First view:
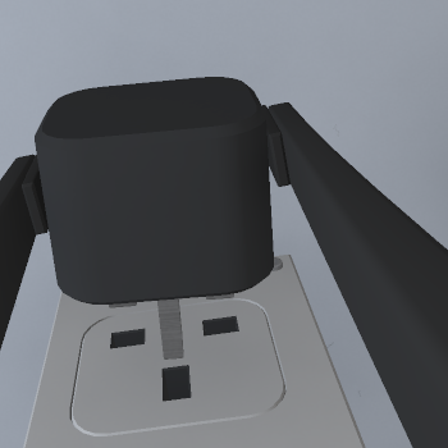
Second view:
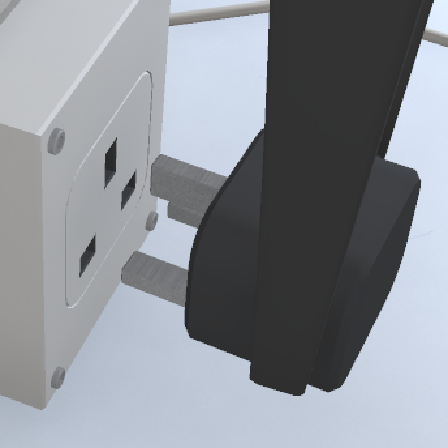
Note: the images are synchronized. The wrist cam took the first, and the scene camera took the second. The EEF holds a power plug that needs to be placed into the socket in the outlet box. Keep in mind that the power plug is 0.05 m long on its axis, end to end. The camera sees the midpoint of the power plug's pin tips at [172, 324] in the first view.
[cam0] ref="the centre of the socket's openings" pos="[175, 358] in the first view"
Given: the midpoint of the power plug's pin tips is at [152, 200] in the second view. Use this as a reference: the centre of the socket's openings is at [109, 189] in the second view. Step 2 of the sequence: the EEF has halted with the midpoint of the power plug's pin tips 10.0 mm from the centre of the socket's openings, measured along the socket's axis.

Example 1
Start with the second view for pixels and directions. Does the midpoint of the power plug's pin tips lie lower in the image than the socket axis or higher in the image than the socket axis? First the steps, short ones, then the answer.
Tip at [152, 200], socket at [109, 189]
Gap along the axis ≈ 10.0 mm
Pushed straight in, it lands at [108, 186]
Its miss has a component of 2.9 px up in the image
Scale that way ≈ 4.78 px/mm
Offset = 2.9 / 4.78 = 0.6 mm
Answer: higher
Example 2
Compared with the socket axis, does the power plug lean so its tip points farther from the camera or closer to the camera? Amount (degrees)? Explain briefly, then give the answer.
If it were straight, the power plug would be seen about 76° from end-on
It's seen about 73° from end-on
Its rear end leans 76 - 73 = 3° closer to the camera, so its tip points farther from the camera
Answer: 3 degrees farther
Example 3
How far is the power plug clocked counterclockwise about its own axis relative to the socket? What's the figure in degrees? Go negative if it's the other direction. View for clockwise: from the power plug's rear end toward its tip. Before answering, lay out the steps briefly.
Across its tip, its midline runs from [121, 243] to [181, 160]
Matched to the socket, that would run from [121, 243] to [181, 160]
So it's rolled about 0°
Answer: 0
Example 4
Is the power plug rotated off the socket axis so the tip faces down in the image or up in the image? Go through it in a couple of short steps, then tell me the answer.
Tip at [152, 200]
30 mm back along its center line: [286, 249]
If it were straight, that would be at [289, 243]
The difference has a component of 6.2 px down in the image
At about 4.99 px/mm, that's 6.2 / 4.99 = 1.2 mm
Its rear end leans asin(1.2 / 30) = 2° that way, so its tip points up in the image
Answer: up
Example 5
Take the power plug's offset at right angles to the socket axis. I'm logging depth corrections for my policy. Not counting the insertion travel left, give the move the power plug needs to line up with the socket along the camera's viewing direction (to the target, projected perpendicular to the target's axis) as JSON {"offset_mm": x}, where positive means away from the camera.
{"offset_mm": 1.9}
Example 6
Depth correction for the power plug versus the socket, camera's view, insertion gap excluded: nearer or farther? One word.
farther
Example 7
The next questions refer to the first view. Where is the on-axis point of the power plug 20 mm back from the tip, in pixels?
[163, 241]
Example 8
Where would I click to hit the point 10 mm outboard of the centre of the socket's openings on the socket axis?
[168, 320]
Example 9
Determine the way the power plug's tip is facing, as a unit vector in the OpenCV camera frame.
[0.10, 0.96, 0.27]
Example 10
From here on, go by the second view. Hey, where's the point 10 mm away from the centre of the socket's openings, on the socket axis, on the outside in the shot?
[153, 203]
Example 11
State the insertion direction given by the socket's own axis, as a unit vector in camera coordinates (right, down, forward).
[-0.92, -0.31, 0.26]
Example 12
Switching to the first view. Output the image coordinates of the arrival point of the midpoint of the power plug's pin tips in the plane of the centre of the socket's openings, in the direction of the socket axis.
[179, 363]
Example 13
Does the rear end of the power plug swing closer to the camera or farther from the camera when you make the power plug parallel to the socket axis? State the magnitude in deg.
1 degree farther
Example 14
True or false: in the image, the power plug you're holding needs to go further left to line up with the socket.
True
